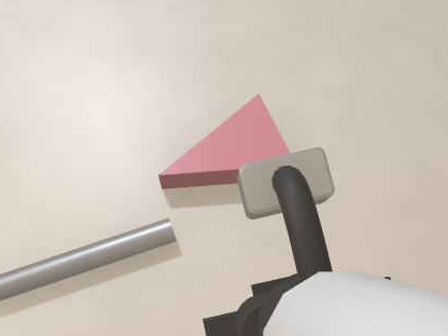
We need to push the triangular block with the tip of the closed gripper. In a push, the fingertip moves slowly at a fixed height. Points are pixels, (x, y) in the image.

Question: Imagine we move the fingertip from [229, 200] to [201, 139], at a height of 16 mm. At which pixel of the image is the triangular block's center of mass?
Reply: [238, 151]

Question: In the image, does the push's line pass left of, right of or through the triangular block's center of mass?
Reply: Left of it

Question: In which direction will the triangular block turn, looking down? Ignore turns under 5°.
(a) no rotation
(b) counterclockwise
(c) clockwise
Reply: c
